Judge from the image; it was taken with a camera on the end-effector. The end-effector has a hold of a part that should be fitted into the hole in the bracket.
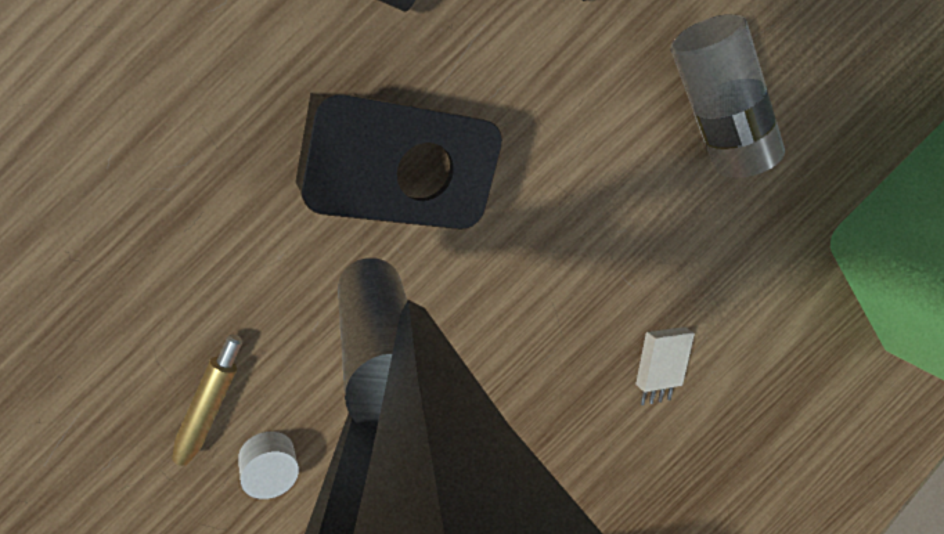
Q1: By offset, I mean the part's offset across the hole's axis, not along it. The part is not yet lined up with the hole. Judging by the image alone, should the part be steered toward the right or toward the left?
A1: Toward the right

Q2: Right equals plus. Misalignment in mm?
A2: -24.3 mm

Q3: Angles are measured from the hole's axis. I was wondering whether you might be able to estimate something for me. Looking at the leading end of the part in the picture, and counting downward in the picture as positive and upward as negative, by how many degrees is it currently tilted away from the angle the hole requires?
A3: +3.4°

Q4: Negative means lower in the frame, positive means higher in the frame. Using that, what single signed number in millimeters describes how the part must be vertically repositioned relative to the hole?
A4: +26.7 mm

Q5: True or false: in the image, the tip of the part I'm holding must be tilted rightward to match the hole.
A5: False
